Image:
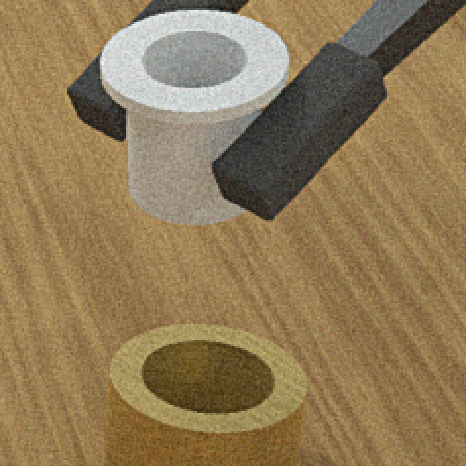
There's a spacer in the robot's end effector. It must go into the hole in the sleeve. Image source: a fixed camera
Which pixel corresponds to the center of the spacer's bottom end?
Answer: (195, 185)
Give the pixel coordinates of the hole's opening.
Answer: (207, 376)
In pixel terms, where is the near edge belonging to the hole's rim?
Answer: (204, 413)
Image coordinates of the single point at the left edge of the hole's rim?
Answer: (140, 369)
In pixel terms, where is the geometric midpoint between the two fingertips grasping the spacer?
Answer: (164, 154)
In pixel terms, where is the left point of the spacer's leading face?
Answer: (129, 183)
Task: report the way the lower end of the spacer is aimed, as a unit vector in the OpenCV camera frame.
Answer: [0.12, 0.80, 0.59]
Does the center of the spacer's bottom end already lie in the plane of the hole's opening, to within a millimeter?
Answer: no
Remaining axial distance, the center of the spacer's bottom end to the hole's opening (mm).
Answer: 31.4 mm
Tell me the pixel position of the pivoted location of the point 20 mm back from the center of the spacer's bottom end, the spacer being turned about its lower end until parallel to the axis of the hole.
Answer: (206, 58)
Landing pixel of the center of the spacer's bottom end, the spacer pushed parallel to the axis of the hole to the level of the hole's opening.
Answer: (179, 369)
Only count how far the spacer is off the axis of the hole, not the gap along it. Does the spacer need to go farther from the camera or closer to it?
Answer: Closer to the camera, by 1.0 mm.
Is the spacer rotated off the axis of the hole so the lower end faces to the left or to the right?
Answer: right
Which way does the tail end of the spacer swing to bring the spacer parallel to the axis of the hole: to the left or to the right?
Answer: right
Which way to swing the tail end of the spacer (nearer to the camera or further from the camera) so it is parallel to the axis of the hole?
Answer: further
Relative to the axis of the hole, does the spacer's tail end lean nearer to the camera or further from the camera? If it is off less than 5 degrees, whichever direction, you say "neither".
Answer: nearer
